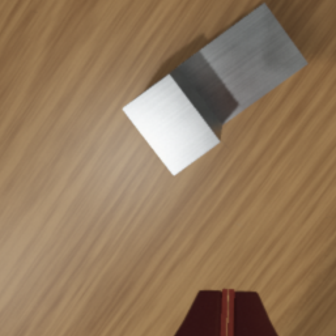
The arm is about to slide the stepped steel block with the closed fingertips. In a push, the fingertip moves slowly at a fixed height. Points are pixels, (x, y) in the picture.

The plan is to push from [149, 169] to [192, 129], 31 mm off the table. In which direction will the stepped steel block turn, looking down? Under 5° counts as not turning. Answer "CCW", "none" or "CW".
CCW
